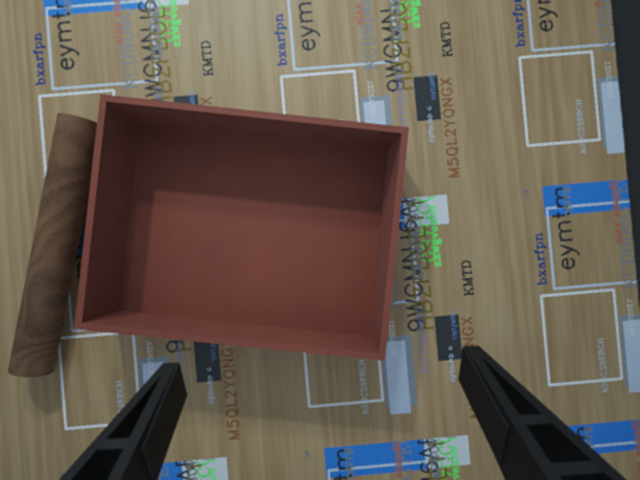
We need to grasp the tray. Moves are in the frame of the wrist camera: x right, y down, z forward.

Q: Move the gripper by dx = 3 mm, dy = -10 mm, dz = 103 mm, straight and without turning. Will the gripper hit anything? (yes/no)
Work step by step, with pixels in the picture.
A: Path of the gripper's tip: [322, 371] to [327, 289]
Height above the table: 172 mm to 69 mm
Nothing is in the way.
Answer: no
